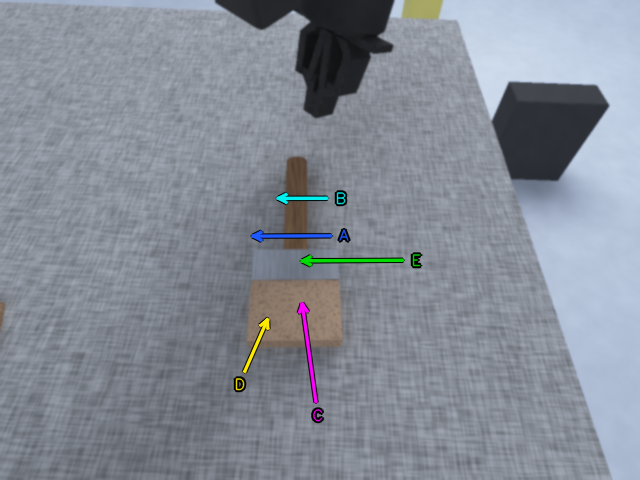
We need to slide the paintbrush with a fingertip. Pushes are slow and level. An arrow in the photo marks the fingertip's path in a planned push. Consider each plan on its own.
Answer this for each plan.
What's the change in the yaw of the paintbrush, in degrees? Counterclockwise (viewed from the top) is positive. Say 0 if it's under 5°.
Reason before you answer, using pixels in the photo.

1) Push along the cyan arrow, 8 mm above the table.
Center of mass: (295, 261)
Path: (326, 198) to (278, 198)
Looking along the push, its line passes 62 mm right of the center of mass.
Pushing on the right turns it counterclockwise.
Answer: 22

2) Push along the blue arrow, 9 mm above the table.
Center of mass: (295, 261)
Path: (330, 235) to (253, 236)
Looking along the push, its line passes 22 mm right of the center of mass.
Pushing on the right turns it counterclockwise.
Answer: 39
